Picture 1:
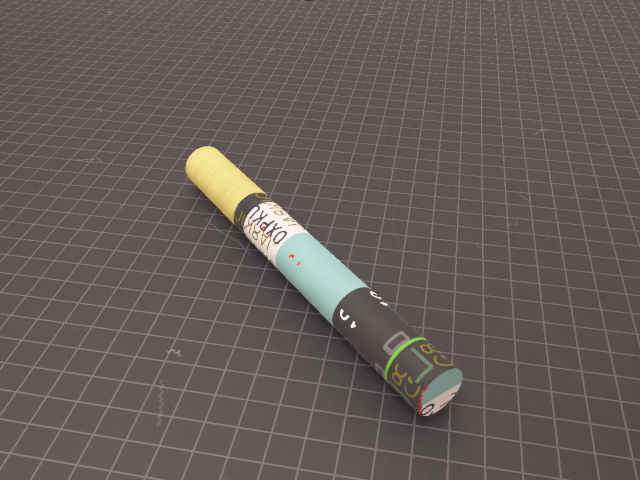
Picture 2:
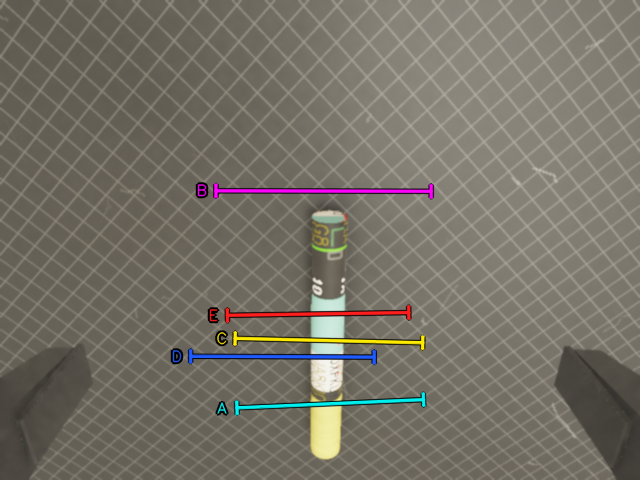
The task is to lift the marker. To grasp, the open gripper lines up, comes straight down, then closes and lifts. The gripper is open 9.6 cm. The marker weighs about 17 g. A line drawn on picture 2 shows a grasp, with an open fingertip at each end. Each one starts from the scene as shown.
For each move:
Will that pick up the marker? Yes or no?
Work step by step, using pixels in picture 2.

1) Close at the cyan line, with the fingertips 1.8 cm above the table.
Open fingertips: [236, 407] and [423, 399]
Way in: clear.
Between the pads: nothing. They close 0.2 cm short of it.
Answer: No

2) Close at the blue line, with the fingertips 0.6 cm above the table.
Open fingertips: [190, 356] and [374, 357]
Way in: clear.
The fingers overlap it by 1.0 cm from their tips.
Width at the pads: 1.7 cm
Once gripped, the pads press on it head-on.
Weight: about 17 g
Center of mass: [327, 346], 0.9 cm horizontally from the middle of where it's gripped
The pads can hold that.
Answer: Yes

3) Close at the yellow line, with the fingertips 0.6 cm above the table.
Open fingertips: [235, 338] and [422, 342]
Way in: clear.
The fingers overlap it by 1.0 cm from their tips.
Width at the pads: 1.5 cm
Once gripped, the pads press on it head-on.
Weight: about 17 g
Center of mass: [327, 346], 0.2 cm horizontally from the middle of where it's gripped
The pads can hold that.
Answer: Yes
